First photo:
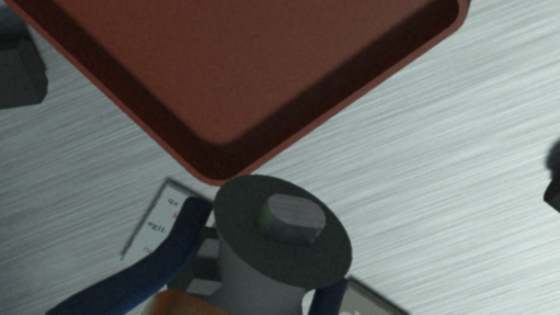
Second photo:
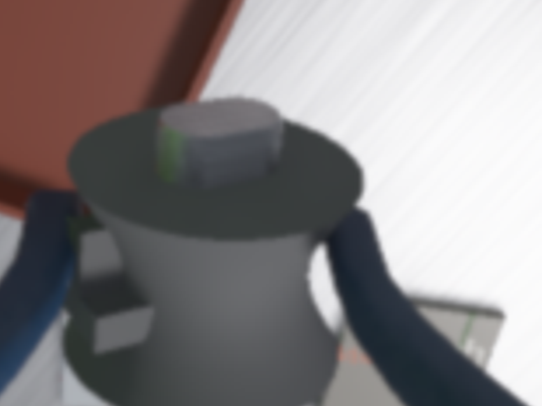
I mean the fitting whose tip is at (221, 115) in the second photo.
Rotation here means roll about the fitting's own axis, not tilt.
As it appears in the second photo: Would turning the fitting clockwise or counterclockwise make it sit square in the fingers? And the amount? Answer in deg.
clockwise, 28°
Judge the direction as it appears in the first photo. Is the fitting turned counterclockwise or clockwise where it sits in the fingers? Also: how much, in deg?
counterclockwise, 28°
